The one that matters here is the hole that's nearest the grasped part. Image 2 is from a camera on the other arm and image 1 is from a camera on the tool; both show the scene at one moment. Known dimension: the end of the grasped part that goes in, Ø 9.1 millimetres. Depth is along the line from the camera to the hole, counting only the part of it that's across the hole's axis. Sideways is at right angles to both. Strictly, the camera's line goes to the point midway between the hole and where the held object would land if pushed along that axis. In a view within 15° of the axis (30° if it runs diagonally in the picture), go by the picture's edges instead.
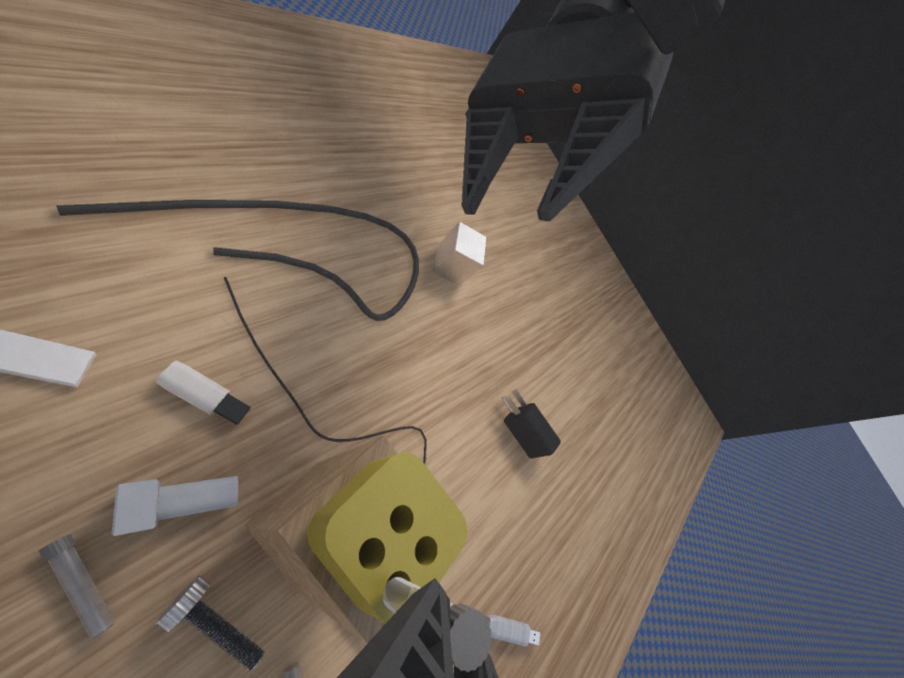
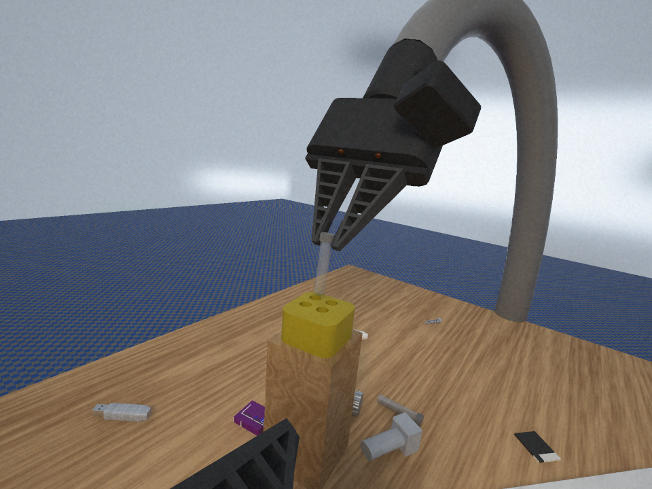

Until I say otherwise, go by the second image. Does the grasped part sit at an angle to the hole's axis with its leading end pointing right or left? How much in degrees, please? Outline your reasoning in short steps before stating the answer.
Leading end at [319, 292]
30 mm back along its center line: [324, 256]
If it were straight, that would be at [322, 257]
The difference has a component of 2.0 px right
At about 1.27 px/mm, that's 2.0 / 1.27 = 1.6 mm
Its back end leans asin(1.6 / 30) = 3° that way, so its leading end points left
Answer: Left, 3°

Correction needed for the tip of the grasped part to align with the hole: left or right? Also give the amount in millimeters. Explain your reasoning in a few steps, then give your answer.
Leading end at [319, 292], hole at [315, 297]
Gap along the axis ≈ 4.4 mm
Pushed straight in, it lands at [318, 297]
Its miss has a component of 3.5 px right
Scale that way ≈ 1.23 px/mm
Offset = 3.5 / 1.23 = 2.8 mm
Answer: Left, 2.8 mm

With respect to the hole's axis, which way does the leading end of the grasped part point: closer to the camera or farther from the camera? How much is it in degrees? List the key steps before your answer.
If it were straight, the grasped part would be seen about 66° from end-on
It's seen about 70° from end-on
Its back end leans 70 - 66 = 4° farther from the camera, so its leading end points closer to the camera
Answer: Closer, 4°

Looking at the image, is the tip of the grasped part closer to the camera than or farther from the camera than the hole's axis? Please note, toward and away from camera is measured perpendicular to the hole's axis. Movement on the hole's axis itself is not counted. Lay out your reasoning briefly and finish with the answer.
The second image: leading end at [319, 292], hole at [315, 297]
The first image: leading end at [395, 592], hole at [398, 587]
Let g be the gap along the axis, d the offset away from the second image's camera, and s the offset to the right in the second image
s ≈ 2.9 mm
In the second image it looks 4.7 mm out along the axis: 0.91 g + 0.42 d = 4.7
In the first image it looks 1.8 mm across the axis (down is positive): 1.0 d + 0.04 s = 1.8
Solving: g = 4.4 mm, d = 1.7 mm
Answer: Farther
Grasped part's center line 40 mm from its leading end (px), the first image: [452, 628]
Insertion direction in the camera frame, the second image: [-0.09, 0.96, 0.28]
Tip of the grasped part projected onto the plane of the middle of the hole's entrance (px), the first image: [389, 590]
